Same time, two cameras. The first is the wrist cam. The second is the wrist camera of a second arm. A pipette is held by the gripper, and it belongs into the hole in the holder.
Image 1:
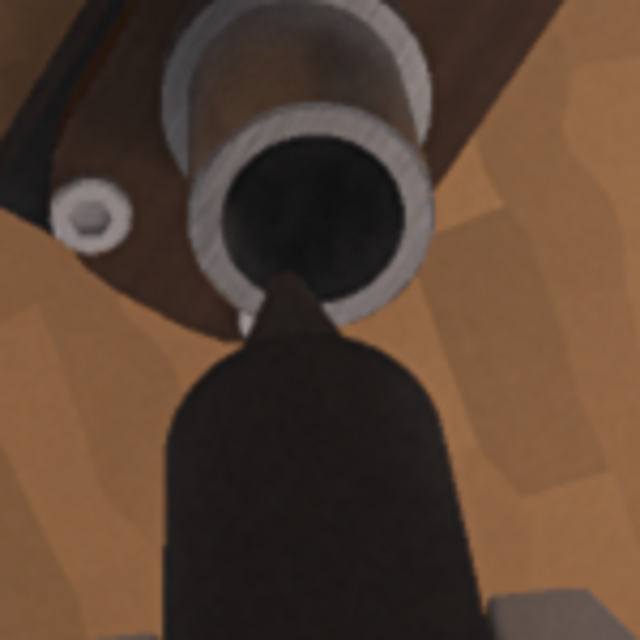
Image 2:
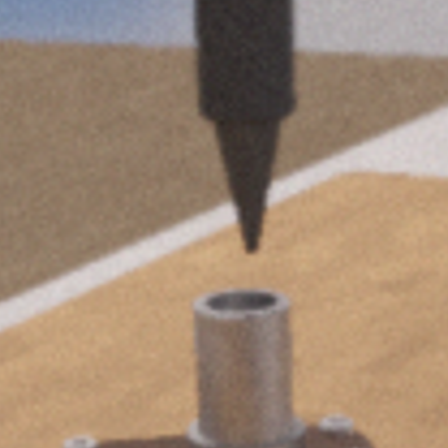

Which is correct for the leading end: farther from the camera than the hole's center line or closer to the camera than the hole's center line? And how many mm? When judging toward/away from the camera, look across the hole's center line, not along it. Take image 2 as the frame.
1 mm closer
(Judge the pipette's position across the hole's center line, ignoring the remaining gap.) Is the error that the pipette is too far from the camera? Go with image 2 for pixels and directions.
No
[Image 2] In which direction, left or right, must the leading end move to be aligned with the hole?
Left
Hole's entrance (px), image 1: (313, 220)
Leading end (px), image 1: (287, 287)
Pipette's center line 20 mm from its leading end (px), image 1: (302, 430)
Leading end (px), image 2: (252, 251)
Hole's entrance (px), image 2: (241, 301)
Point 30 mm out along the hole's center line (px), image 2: (234, 126)
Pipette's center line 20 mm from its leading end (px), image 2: (248, 133)
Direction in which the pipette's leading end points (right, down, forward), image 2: [0.05, 0.89, 0.45]
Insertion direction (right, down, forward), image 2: [0.05, 0.89, 0.45]
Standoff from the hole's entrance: 9 mm
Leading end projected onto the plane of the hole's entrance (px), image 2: (253, 303)
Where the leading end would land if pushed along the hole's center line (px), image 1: (281, 234)
